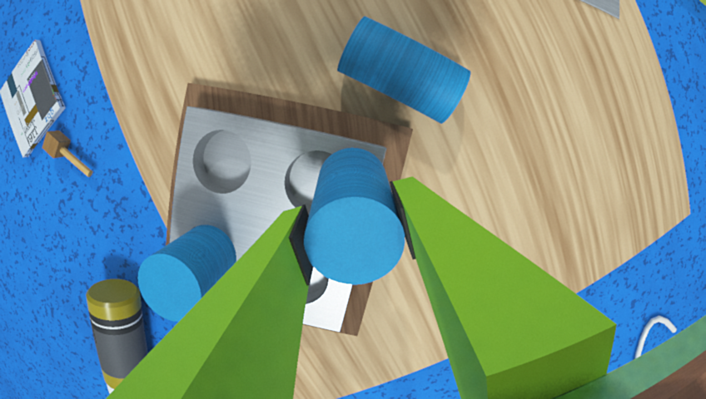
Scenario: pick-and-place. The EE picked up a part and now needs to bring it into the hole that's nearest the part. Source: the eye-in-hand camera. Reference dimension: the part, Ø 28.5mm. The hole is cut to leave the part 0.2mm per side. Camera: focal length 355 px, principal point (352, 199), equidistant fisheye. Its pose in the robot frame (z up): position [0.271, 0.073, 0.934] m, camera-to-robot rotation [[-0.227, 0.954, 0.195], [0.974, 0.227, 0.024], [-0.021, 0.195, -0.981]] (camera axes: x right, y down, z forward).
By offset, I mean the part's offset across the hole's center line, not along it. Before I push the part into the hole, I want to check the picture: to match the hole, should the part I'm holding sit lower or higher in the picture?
lower

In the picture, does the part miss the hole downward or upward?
It misses upward in the picture.

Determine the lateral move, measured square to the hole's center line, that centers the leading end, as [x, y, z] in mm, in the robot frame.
[5.3, -14.4, 0.0]

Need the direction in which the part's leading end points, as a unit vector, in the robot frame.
[-0.18, -0.08, -0.98]

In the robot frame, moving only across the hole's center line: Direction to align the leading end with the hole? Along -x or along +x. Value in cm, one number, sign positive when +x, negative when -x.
0.53

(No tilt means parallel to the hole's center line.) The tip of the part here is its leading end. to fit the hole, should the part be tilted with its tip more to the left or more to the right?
right

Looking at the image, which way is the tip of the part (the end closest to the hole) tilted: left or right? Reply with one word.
left

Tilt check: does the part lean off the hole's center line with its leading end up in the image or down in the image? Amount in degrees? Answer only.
11° up

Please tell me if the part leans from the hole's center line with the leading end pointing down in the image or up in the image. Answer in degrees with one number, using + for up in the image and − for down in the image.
11
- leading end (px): (352, 180)
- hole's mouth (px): (317, 184)
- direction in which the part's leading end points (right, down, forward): [-0.01, -0.38, 0.92]
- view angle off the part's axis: 20°
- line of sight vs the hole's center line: 11°
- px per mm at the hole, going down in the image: 2.3

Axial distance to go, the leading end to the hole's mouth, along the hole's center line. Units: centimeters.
Can't tell exactly from nearly end-on: probably 0.00 to 0.70 cm. A look from the side would help.
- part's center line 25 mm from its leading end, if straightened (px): (350, 191)
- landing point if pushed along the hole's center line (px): (352, 179)
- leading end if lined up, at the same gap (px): (316, 185)
